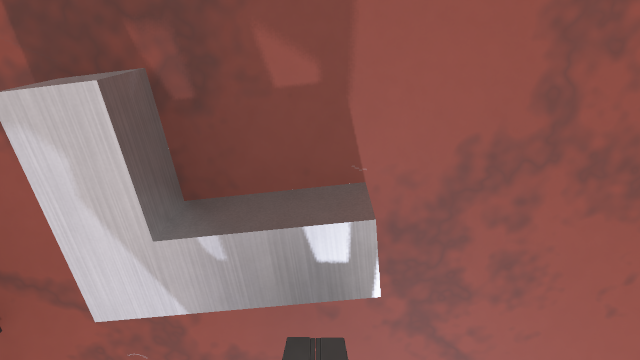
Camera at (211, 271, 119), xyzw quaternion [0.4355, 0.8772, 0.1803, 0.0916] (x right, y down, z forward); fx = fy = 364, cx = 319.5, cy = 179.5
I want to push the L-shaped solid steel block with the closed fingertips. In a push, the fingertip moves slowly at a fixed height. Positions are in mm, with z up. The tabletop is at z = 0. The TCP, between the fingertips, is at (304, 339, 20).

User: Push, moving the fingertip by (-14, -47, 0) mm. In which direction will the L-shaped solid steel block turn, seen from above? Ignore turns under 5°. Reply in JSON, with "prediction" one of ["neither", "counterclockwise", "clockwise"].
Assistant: {"prediction": "neither"}

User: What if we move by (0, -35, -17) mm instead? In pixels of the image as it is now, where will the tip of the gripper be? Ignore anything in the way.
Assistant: (245, 283)
